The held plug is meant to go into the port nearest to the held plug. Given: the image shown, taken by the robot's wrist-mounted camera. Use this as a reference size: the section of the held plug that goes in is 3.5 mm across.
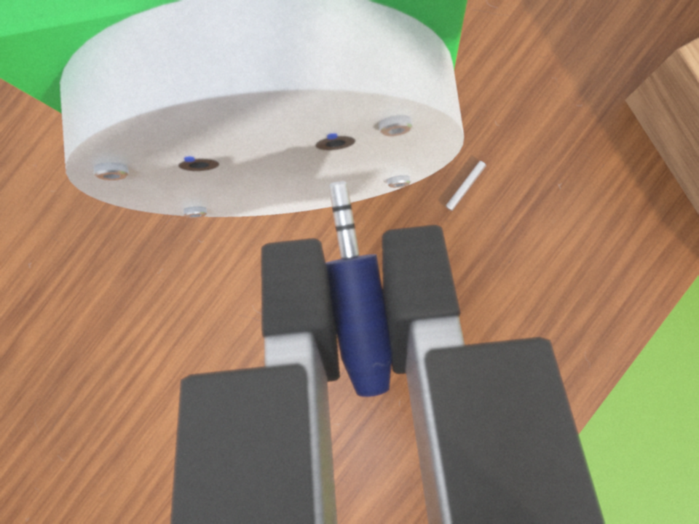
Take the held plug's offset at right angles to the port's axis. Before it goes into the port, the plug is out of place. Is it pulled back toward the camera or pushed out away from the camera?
Pulled back
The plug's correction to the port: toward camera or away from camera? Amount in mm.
Away from camera, 7 mm.
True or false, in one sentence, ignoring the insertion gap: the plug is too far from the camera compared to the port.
False, it is not too far from the camera.
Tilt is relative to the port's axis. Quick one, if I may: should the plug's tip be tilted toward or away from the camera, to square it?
Away
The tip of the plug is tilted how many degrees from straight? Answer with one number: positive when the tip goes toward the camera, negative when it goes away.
+10.7°
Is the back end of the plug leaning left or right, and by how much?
Right, 2.4°
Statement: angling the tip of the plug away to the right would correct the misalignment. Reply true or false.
true
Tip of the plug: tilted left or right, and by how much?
Left by 2.4°
